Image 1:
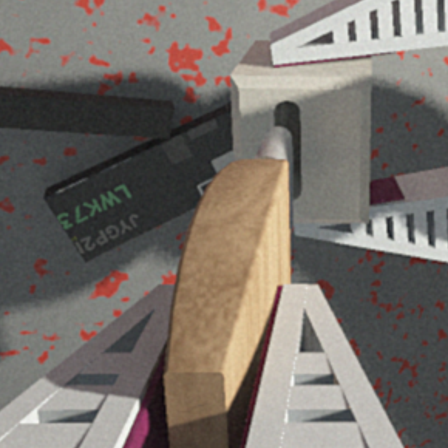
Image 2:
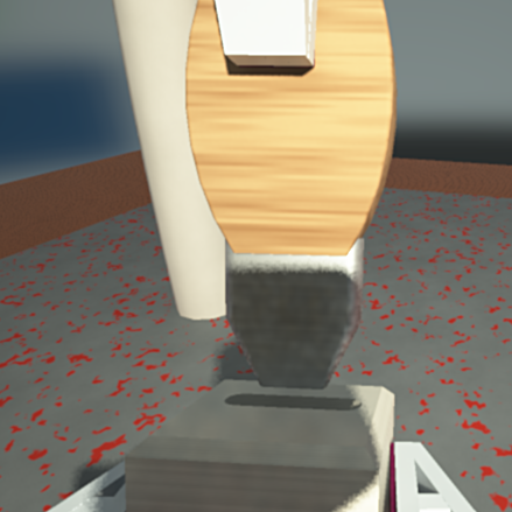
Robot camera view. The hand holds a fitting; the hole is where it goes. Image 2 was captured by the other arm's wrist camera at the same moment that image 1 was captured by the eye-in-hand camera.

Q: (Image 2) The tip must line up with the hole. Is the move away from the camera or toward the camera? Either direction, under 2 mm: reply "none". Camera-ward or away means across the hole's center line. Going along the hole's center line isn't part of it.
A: none
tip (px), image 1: (286, 157)
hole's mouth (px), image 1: (288, 151)
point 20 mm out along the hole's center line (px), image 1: (275, 192)
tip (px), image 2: (293, 385)
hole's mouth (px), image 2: (293, 401)
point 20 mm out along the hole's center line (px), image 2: (294, 292)
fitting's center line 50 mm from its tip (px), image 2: (295, 103)
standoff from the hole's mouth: 3.0 mm
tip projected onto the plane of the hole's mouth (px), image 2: (293, 401)
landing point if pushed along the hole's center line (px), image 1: (288, 151)
